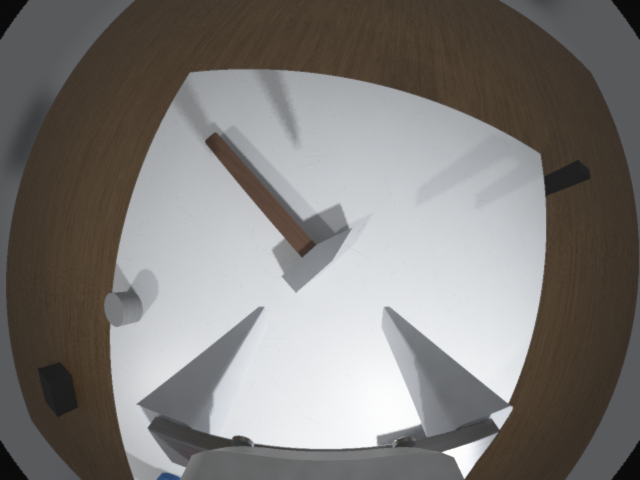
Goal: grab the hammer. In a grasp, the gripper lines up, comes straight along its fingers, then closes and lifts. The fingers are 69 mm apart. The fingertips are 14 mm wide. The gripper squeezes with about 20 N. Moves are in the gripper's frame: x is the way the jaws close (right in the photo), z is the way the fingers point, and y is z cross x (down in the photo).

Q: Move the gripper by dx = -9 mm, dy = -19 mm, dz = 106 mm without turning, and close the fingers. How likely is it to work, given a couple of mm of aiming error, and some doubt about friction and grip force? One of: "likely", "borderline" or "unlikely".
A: borderline

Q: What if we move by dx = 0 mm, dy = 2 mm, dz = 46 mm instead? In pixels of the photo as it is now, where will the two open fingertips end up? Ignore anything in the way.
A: [280, 292] and [368, 292]

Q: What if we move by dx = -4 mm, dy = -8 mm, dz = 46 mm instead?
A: [273, 280] and [363, 280]
